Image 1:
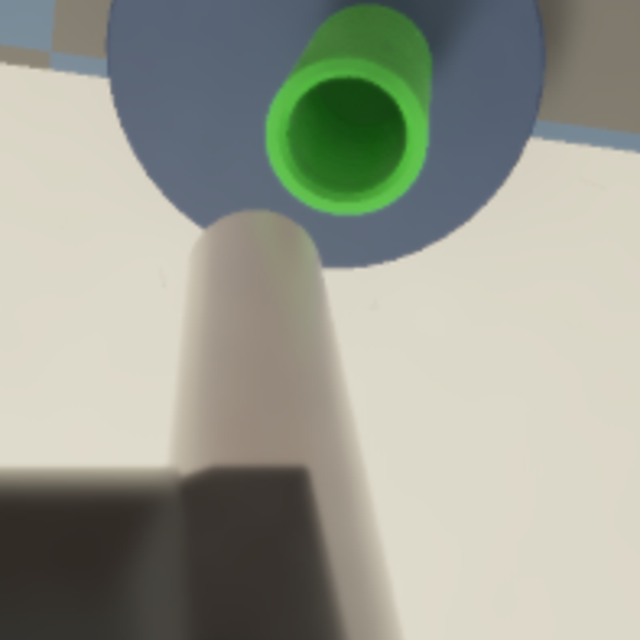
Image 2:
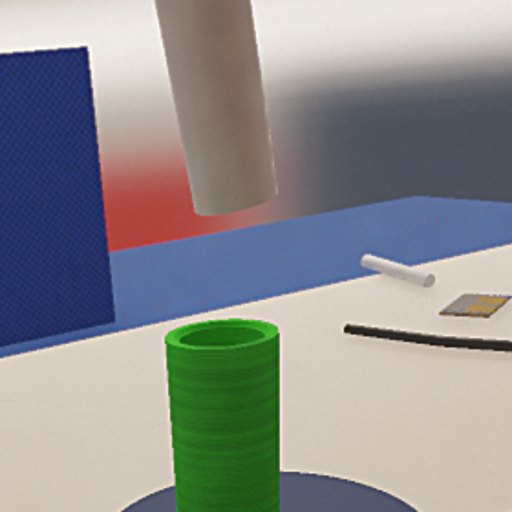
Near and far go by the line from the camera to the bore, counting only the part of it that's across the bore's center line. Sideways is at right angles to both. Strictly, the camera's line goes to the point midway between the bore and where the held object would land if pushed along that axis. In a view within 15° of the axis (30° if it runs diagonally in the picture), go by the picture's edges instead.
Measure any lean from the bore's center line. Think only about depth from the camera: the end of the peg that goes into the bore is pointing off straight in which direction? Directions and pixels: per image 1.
Away from the camera

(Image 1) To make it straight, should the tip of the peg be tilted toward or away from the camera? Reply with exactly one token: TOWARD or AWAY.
TOWARD

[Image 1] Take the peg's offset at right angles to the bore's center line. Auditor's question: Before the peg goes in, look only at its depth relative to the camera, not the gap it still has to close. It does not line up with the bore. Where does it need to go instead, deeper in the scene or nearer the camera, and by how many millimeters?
Nearer the camera, 17 mm

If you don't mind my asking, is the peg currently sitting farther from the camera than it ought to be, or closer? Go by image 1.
farther

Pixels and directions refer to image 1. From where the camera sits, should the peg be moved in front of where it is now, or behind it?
in front

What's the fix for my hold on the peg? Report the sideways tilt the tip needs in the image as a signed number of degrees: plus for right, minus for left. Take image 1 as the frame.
8.8°

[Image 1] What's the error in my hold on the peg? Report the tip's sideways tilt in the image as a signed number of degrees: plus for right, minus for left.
-8.8°

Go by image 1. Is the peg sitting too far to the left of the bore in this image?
Yes
